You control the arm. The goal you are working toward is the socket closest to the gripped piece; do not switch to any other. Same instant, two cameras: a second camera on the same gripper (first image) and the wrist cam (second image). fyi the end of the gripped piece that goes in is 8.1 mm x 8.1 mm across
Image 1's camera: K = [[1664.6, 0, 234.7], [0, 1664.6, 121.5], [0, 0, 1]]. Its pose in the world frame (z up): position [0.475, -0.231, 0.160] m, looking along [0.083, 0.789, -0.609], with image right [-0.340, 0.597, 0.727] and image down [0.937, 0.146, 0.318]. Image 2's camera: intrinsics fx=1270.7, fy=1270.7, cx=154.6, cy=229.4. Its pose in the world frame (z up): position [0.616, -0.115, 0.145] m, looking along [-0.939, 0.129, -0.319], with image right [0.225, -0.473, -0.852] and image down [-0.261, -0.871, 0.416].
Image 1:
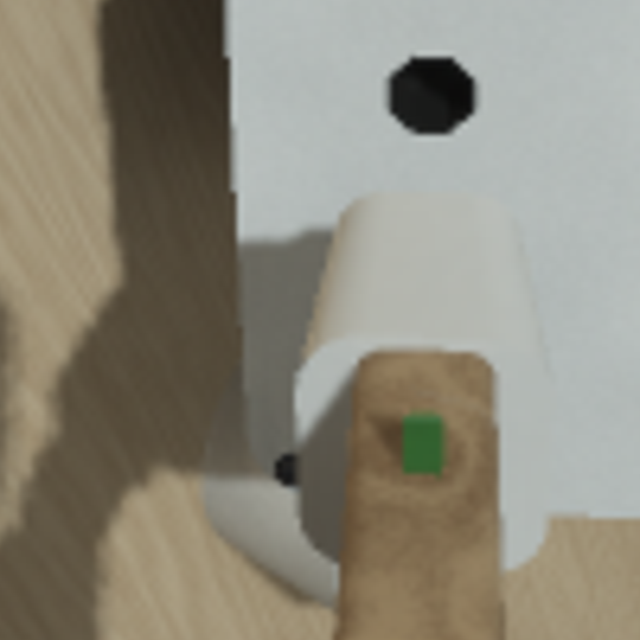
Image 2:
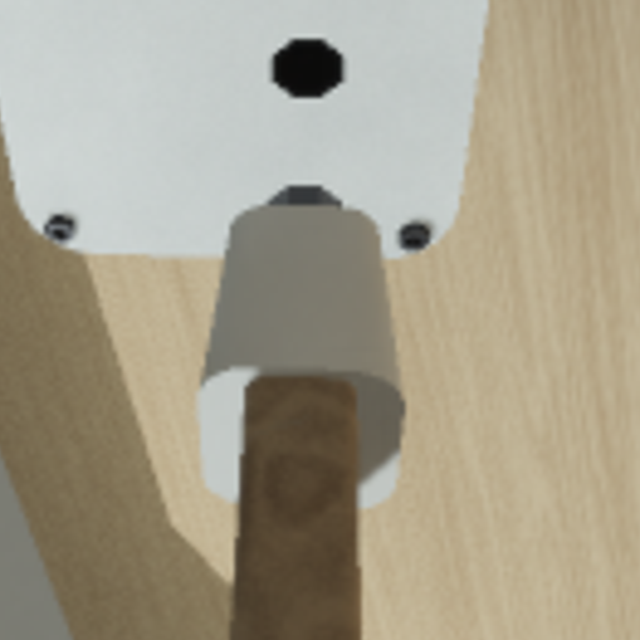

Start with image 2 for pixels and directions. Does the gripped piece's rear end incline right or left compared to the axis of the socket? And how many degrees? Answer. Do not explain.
0 degrees

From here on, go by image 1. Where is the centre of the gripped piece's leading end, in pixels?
x=428, y=229

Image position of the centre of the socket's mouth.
x=430, y=95

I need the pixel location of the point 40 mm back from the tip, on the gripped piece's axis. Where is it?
x=421, y=555

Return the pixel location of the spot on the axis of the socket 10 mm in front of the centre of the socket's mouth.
x=429, y=146

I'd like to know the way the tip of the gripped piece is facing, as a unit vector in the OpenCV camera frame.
[0.11, -0.50, 0.86]

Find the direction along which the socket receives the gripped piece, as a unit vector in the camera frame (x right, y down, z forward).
[0.11, -0.50, 0.86]

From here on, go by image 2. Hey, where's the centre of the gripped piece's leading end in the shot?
x=304, y=210

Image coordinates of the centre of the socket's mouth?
x=307, y=69

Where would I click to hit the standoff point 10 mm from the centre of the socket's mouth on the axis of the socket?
x=306, y=123

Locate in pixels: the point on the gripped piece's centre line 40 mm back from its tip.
x=297, y=535

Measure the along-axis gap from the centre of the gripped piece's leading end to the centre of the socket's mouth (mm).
24.3 mm

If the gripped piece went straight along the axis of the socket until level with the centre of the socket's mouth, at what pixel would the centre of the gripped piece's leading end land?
x=307, y=69

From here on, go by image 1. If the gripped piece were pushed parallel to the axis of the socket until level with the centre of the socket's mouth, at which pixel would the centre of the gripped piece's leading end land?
x=430, y=95
